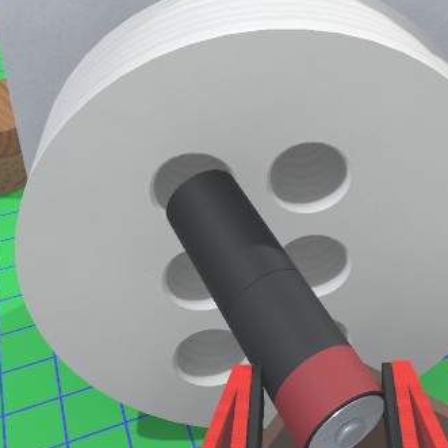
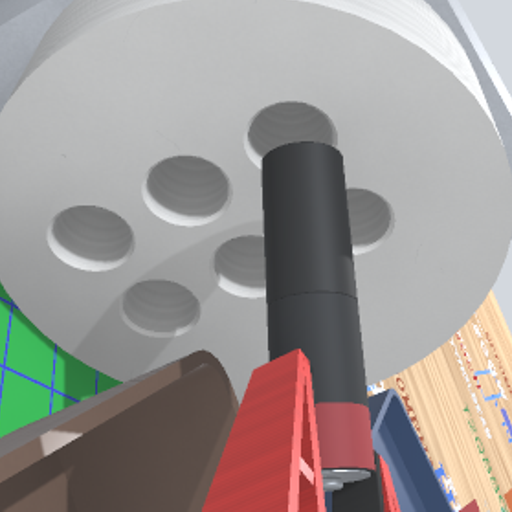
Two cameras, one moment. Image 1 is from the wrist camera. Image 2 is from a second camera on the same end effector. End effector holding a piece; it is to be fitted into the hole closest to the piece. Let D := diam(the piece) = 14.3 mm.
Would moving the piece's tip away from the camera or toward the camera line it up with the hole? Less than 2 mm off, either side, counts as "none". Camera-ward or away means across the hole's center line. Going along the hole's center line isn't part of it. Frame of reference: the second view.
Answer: none
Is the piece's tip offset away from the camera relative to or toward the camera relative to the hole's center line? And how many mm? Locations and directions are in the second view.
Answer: away, 0.5 mm
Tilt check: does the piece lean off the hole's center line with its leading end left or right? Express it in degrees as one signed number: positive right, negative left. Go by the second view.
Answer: -3
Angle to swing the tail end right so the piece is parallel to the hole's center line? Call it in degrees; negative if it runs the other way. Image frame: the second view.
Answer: -3
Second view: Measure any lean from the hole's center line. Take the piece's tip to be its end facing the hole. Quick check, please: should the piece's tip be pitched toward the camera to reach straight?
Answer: No
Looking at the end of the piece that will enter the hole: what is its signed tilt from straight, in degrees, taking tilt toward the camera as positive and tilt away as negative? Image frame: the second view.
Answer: 25°
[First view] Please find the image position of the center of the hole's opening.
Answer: (193, 189)
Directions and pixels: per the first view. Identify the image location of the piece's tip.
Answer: (201, 198)
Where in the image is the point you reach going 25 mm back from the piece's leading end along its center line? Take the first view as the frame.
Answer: (264, 298)
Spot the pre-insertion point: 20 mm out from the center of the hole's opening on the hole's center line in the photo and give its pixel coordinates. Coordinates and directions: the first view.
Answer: (193, 260)
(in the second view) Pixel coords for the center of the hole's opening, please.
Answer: (290, 140)
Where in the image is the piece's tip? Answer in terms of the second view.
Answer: (302, 159)
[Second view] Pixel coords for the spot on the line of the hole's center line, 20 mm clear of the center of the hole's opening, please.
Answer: (290, 214)
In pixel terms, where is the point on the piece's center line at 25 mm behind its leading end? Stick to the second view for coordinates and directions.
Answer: (312, 301)
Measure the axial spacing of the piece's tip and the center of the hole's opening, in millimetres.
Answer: 5.0 mm
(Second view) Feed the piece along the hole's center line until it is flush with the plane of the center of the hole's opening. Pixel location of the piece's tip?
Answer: (301, 142)
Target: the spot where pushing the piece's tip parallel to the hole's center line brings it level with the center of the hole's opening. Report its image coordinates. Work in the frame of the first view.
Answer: (200, 182)
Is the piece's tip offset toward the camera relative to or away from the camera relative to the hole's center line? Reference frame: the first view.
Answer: toward
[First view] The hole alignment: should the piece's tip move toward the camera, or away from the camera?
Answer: away
